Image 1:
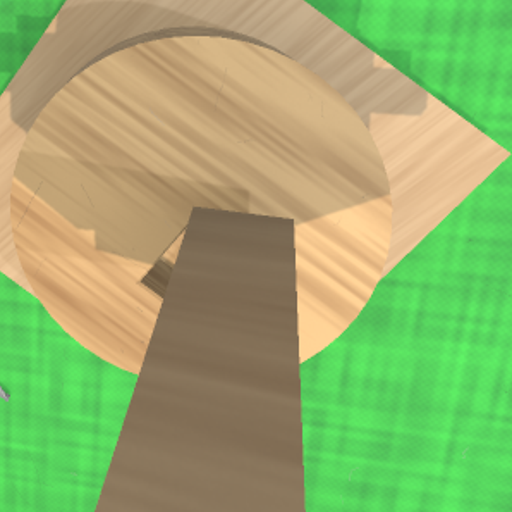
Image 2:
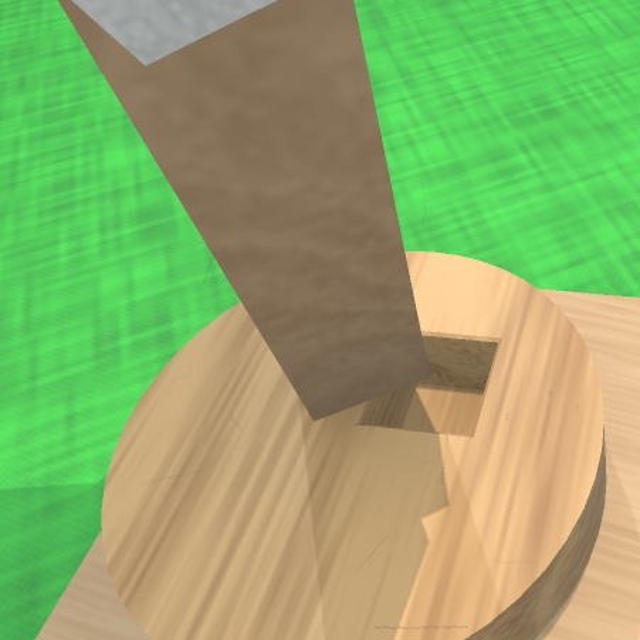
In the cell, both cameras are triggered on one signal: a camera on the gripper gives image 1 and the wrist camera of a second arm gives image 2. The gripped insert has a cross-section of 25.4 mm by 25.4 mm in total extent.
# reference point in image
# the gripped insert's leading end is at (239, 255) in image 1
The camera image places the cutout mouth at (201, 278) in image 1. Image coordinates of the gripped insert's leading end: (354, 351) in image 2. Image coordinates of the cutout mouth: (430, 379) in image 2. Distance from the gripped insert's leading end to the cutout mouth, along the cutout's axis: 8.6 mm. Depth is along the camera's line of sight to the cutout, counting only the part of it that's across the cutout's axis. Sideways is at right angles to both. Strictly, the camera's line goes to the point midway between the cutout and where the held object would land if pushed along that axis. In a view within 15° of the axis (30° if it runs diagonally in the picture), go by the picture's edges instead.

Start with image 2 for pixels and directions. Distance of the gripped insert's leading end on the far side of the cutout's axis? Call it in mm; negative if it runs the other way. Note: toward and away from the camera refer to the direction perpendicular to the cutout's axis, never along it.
+9.3
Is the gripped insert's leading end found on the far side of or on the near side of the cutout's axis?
Far side
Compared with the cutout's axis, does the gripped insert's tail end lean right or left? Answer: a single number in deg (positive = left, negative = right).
-4
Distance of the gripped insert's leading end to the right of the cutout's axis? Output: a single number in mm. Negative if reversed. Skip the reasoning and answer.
-12.4
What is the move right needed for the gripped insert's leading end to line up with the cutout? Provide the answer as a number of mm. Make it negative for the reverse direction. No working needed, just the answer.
+12.4
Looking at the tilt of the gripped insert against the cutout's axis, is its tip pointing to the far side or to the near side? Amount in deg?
Far side, 11°
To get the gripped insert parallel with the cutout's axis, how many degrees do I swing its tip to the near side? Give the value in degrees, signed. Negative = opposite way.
+11
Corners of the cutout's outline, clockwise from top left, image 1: (194, 220), (266, 274), (209, 334), (139, 282)
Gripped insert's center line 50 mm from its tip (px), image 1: (221, 396)
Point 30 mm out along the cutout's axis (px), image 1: (209, 344)
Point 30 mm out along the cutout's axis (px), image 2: (396, 293)
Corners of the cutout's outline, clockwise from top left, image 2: (394, 330), (497, 340), (470, 434), (357, 421)
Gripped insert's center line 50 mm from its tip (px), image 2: (296, 200)
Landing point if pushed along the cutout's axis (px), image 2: (366, 373)
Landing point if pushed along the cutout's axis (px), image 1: (235, 240)
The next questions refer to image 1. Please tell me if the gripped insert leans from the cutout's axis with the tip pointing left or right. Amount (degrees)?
Right, 11°
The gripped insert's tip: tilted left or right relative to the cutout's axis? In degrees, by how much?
Right, 11°
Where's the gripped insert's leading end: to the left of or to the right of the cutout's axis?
Right
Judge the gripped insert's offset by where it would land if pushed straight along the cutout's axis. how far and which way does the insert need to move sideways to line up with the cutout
11.4 mm left
